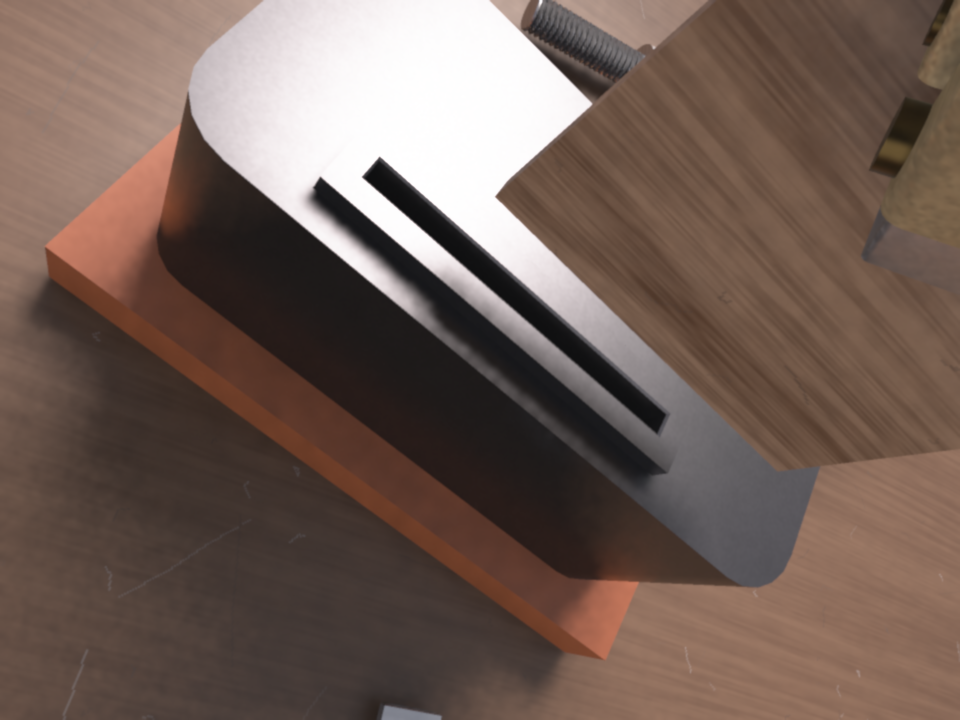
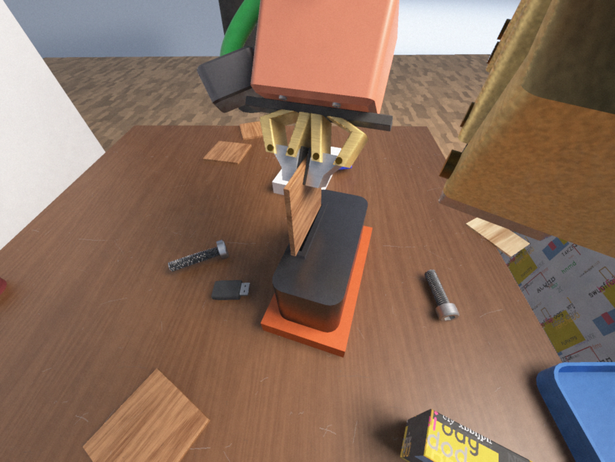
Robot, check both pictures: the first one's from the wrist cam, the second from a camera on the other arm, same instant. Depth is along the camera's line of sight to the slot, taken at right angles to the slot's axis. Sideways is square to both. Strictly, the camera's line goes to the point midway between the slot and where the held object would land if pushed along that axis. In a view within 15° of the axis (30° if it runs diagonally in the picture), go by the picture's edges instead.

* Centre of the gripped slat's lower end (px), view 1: (649, 334)
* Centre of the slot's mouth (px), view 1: (527, 304)
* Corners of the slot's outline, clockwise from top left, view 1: (380, 159), (668, 413), (659, 434), (364, 177)
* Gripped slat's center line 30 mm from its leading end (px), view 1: (822, 266)
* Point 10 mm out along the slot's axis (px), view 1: (563, 284)
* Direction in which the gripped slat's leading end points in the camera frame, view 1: [-0.47, 0.22, 0.86]
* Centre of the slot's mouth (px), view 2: (310, 224)
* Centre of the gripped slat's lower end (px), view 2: (307, 228)
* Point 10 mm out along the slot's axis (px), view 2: (310, 217)
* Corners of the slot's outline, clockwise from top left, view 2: (318, 203), (322, 203), (301, 251), (296, 249)
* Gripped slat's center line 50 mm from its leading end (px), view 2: (305, 181)
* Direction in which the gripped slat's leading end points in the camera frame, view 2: [0.02, 0.68, 0.74]
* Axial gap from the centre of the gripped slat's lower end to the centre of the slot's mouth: 11.9 mm
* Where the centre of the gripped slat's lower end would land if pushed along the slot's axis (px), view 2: (307, 237)
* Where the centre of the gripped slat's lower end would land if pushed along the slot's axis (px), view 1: (601, 353)
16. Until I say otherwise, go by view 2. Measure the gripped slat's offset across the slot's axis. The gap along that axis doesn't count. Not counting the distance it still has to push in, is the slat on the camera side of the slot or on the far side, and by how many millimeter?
On the camera side, 15.1 mm.
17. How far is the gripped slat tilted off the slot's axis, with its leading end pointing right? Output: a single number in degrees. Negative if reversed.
0
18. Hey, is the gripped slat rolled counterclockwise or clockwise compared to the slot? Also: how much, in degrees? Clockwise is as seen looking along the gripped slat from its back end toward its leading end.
Clockwise, 2°
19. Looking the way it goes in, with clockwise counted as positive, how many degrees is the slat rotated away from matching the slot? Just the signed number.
+2
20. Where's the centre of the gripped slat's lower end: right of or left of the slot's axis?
Left
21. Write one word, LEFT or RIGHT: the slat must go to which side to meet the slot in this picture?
RIGHT
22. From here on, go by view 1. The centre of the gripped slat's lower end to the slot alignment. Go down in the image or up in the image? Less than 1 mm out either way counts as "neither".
Up
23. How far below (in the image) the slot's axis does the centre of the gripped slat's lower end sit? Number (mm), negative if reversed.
+12.2
